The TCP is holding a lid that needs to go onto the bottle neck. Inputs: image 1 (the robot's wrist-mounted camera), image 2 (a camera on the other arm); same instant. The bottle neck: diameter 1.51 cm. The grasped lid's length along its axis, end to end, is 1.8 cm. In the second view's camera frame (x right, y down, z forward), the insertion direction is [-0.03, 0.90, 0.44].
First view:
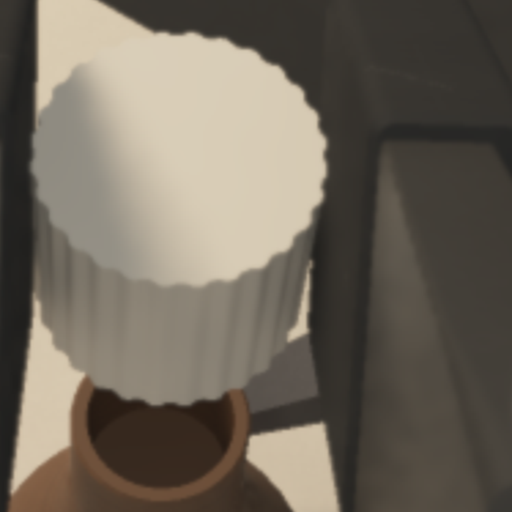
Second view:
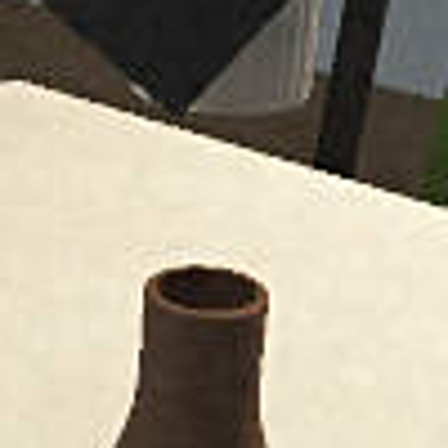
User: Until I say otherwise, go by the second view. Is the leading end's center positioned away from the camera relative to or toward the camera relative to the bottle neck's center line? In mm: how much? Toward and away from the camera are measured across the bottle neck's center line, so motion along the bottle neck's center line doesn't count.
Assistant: 0 mm

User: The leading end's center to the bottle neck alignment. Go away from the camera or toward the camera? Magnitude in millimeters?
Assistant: 0 mm

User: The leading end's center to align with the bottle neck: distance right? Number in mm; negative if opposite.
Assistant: 0

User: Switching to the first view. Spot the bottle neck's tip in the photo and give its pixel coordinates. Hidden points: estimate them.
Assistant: x=160, y=418

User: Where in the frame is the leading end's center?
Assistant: x=168, y=283

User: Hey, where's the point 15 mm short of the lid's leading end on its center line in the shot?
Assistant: x=177, y=177

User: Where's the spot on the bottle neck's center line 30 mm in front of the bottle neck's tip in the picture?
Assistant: x=173, y=241

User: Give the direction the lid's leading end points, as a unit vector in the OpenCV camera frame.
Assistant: [-0.03, 0.53, 0.85]

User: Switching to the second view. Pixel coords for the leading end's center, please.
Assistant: x=220, y=89

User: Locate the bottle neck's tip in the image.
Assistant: x=206, y=289

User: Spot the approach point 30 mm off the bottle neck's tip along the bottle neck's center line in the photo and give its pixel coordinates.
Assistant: x=227, y=38

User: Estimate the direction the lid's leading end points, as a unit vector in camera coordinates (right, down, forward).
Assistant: [-0.03, 0.90, 0.44]

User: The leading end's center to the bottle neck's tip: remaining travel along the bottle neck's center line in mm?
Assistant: 24 mm

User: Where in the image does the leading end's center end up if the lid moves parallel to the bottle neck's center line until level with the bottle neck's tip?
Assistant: x=203, y=288

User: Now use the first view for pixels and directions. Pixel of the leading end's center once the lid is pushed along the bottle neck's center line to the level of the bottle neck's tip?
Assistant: x=158, y=422

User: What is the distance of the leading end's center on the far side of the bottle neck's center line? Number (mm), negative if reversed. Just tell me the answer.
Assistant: 0
